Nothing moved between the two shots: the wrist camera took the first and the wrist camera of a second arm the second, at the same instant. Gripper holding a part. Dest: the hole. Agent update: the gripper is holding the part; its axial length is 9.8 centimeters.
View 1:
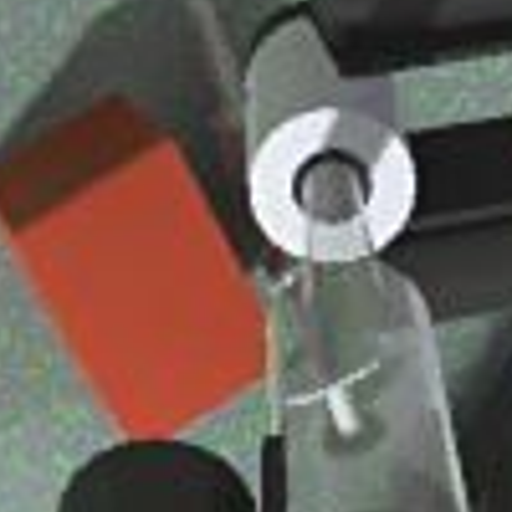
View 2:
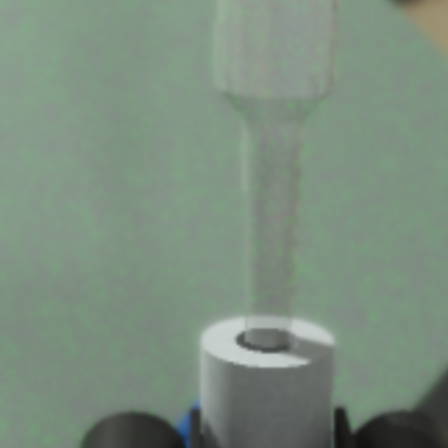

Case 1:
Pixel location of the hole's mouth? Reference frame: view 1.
[332, 186]
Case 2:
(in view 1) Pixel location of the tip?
[331, 187]
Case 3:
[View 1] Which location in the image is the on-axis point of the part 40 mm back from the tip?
[362, 445]
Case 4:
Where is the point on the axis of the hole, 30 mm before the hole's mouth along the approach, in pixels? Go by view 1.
[353, 368]
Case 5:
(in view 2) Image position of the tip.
[267, 338]
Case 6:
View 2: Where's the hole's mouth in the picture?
[267, 340]
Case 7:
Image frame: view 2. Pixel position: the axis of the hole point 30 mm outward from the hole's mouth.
[274, 34]
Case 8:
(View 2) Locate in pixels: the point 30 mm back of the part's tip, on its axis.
[276, 32]
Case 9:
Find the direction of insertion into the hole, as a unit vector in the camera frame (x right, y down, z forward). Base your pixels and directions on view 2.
[-0.01, 0.98, 0.19]
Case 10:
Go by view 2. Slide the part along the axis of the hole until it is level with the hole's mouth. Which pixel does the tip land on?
[267, 340]
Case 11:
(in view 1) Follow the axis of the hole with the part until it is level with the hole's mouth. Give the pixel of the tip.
[331, 186]
